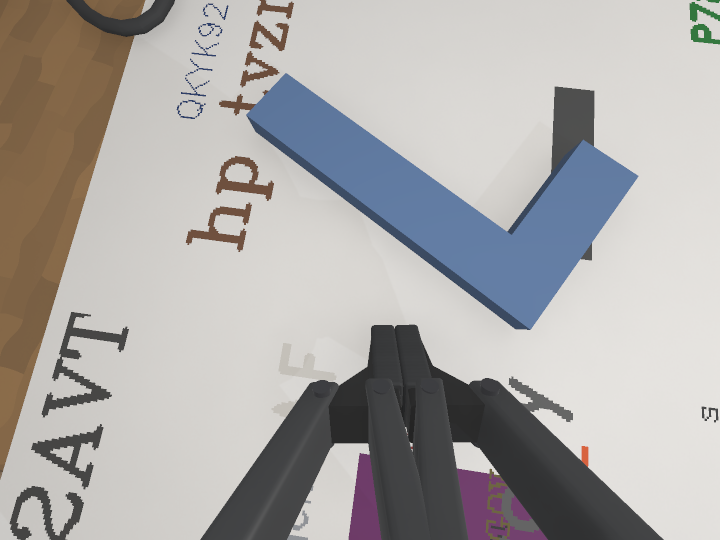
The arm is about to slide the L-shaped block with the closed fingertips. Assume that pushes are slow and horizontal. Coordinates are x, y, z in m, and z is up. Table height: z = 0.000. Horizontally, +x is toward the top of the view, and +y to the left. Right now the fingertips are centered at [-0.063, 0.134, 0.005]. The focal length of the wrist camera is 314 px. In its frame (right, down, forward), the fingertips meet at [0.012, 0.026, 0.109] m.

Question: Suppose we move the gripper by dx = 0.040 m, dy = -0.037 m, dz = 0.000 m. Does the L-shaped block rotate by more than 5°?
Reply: Yes

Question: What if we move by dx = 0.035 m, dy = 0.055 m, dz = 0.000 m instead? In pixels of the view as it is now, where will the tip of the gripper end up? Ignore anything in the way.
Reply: [241, 247]

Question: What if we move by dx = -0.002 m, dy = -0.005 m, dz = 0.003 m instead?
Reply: [408, 350]

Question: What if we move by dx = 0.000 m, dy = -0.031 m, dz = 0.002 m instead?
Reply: [486, 344]

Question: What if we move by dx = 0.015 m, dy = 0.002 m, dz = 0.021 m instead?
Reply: [393, 293]

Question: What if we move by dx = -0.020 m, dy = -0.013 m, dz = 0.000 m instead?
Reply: [433, 403]
